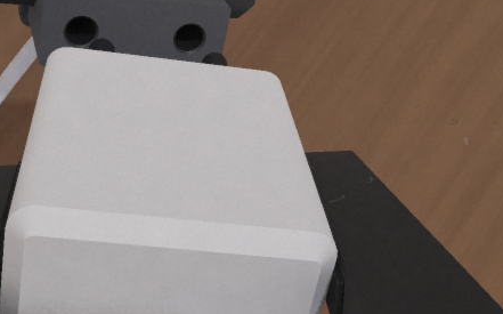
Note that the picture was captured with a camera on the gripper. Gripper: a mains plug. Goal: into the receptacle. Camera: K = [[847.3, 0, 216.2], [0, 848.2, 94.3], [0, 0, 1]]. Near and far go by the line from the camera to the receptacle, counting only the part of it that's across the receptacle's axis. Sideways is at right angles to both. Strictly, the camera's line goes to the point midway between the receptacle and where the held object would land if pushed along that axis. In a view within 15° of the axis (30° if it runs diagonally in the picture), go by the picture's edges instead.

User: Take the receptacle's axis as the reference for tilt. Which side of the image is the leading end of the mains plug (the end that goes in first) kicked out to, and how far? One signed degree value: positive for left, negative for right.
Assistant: -10°
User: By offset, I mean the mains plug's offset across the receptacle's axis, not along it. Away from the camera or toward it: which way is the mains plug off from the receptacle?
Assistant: away
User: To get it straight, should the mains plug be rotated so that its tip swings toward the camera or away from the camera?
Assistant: Toward the camera
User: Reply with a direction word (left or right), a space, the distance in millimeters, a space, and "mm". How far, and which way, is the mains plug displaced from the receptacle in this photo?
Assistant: right 1.8 mm
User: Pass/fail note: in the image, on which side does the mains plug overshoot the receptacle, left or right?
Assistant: Right
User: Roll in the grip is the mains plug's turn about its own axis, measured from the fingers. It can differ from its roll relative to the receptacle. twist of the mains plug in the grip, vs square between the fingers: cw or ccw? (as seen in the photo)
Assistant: cw
